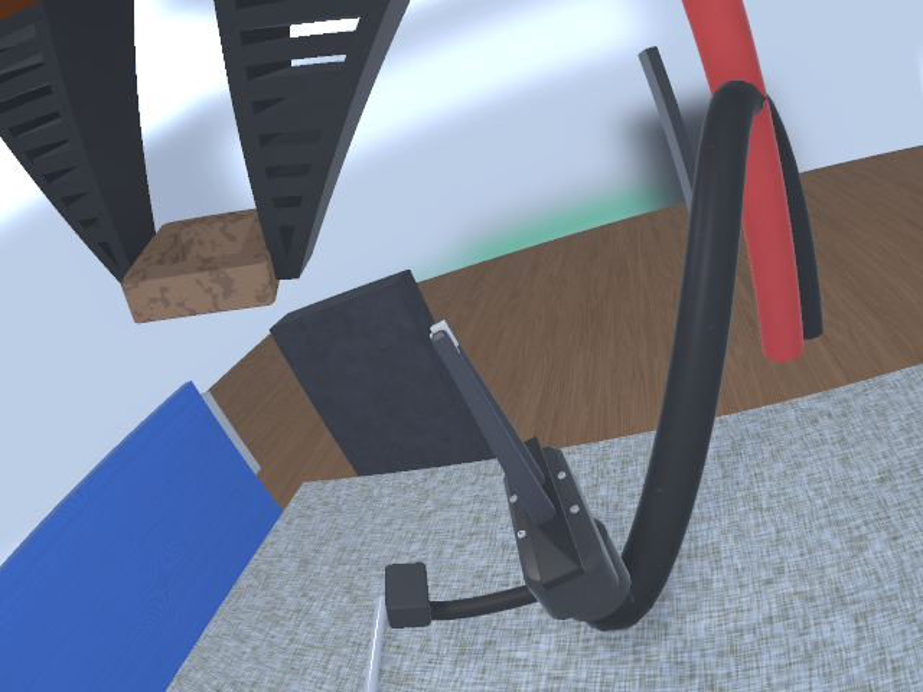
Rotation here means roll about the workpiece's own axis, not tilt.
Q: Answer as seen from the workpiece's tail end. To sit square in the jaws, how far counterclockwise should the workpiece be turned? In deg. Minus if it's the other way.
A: -12
